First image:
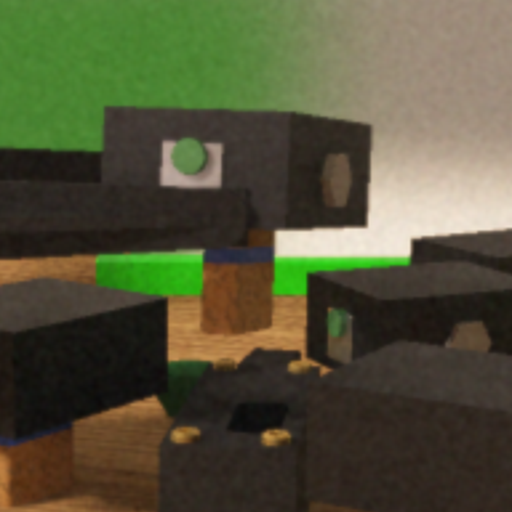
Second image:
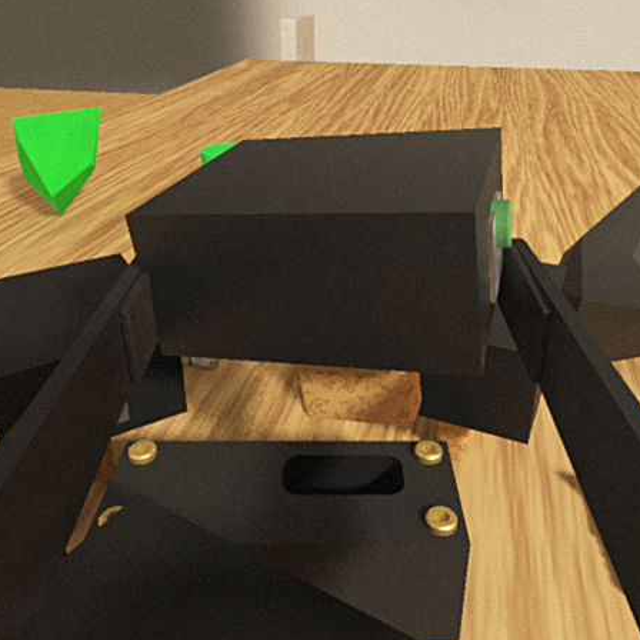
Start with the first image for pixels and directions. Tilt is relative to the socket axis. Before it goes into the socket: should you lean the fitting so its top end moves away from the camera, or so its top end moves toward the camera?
toward
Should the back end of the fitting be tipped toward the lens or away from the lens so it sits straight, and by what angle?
Toward the lens, 7°
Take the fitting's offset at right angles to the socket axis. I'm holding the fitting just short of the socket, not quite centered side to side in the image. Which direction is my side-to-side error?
Leftward.
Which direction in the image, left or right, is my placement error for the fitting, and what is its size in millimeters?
Left, 5.8 mm
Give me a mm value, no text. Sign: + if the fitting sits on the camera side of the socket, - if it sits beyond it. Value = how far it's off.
3.3
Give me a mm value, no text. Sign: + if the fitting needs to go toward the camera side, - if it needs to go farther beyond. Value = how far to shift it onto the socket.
-3.3
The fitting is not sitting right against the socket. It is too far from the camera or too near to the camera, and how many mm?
Too near to the camera, by 3.3 mm.
